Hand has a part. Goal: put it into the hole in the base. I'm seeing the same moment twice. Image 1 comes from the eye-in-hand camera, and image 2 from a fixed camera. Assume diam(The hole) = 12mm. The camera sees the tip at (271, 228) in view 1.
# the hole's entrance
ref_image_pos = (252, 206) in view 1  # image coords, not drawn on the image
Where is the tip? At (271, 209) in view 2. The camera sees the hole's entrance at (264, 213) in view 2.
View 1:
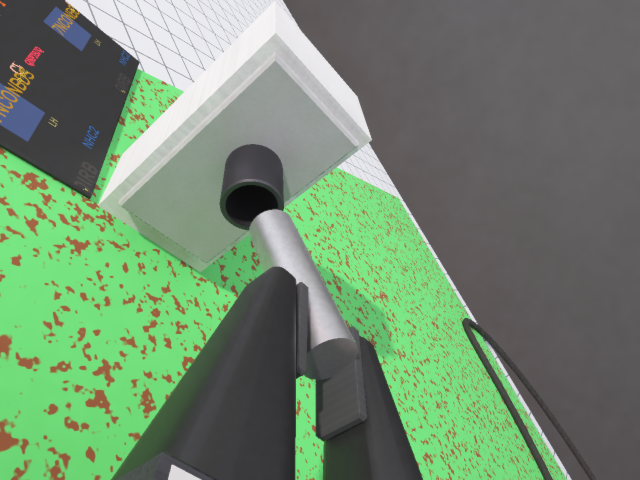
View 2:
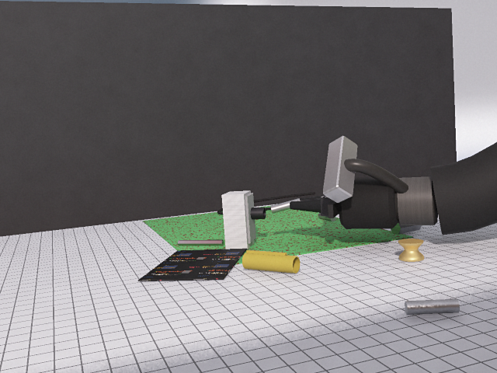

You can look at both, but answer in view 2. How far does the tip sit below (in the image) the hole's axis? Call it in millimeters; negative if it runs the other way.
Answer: -3.8
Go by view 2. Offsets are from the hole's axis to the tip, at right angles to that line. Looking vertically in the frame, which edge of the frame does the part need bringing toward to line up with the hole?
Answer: The bottom edge
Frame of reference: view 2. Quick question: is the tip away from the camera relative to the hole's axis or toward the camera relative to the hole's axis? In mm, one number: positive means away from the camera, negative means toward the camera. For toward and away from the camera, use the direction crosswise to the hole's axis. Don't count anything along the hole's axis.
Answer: +2.3
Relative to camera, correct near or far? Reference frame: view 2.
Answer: Near
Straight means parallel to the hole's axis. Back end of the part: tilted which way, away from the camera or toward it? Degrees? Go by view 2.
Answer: Away from the camera, 7°
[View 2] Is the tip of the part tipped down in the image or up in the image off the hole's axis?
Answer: Down
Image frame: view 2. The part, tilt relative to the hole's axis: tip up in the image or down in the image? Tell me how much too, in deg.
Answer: Down, 13°
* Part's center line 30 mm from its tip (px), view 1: (316, 330)
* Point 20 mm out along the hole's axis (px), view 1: (248, 266)
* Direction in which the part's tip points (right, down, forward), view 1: [-0.33, -0.59, 0.74]
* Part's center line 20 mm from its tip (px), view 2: (287, 205)
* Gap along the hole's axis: 8.4 mm
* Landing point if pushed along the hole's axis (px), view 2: (265, 210)
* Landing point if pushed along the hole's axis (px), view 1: (271, 205)
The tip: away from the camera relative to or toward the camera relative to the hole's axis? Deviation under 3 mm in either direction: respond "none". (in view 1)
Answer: none
